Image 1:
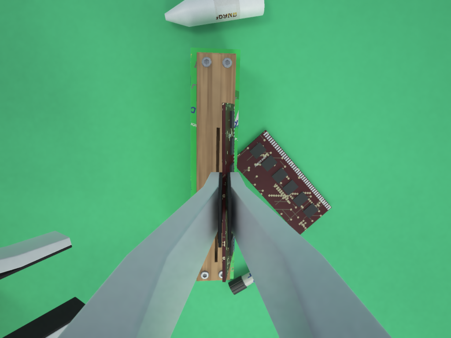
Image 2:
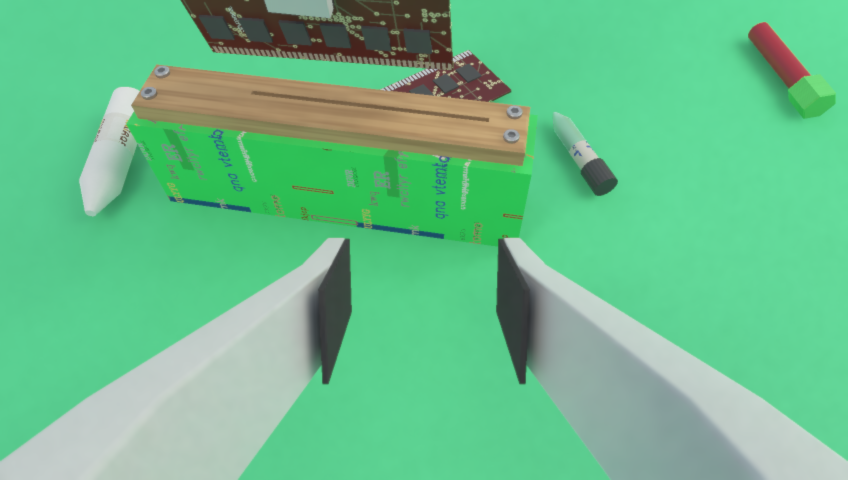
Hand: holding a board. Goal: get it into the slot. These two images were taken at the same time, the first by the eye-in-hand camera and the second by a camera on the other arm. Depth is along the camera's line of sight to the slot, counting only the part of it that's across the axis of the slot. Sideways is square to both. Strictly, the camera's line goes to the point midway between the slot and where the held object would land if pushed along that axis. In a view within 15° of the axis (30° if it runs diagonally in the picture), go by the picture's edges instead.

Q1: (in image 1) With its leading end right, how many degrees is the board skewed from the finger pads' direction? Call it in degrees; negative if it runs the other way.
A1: 8
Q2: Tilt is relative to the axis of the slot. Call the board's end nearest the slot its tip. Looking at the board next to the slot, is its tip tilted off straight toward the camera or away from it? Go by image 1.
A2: Its tip is tilted off away from the camera.
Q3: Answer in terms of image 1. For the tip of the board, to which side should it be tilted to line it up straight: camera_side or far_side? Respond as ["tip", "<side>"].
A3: ["tip", "camera_side"]
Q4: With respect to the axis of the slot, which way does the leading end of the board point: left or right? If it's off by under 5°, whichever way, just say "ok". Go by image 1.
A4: right
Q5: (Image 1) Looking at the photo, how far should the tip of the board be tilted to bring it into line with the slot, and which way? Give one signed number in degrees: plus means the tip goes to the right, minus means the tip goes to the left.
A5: -13°
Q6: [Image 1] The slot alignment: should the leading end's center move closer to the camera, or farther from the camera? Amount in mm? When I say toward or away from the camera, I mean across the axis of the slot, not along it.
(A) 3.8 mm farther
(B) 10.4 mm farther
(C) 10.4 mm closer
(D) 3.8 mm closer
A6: B
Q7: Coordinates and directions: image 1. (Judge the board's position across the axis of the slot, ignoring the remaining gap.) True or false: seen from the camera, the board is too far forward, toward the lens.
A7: True
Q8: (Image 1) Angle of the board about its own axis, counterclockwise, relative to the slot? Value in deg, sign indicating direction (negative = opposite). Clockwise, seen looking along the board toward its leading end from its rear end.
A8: 1
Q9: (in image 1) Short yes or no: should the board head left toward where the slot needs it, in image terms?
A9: Yes
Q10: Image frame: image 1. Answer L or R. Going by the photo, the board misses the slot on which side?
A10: R
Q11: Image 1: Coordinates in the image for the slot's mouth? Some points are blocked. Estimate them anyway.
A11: [217, 198]
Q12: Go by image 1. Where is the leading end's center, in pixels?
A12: [232, 180]
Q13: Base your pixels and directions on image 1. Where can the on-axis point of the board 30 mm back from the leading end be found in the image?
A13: [225, 193]
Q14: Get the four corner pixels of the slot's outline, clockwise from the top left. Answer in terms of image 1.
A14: [216, 130], [219, 130], [217, 259], [214, 259]
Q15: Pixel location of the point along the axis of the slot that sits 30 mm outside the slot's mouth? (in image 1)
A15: [221, 214]
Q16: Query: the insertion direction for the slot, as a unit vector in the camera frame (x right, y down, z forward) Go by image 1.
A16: [-0.11, -0.22, 0.97]
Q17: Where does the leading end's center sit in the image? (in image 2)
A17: [330, 59]
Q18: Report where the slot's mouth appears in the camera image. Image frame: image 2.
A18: [368, 105]
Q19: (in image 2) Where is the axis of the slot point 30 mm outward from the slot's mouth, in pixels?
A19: [360, 37]
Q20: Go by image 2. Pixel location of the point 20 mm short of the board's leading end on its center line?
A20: [317, 22]
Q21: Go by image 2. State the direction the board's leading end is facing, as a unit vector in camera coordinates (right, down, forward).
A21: [0.07, 0.34, 0.94]
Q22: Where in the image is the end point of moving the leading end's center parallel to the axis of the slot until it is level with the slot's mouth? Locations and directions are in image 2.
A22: [335, 86]
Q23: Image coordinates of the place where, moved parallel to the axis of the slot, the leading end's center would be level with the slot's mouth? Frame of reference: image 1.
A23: [230, 175]
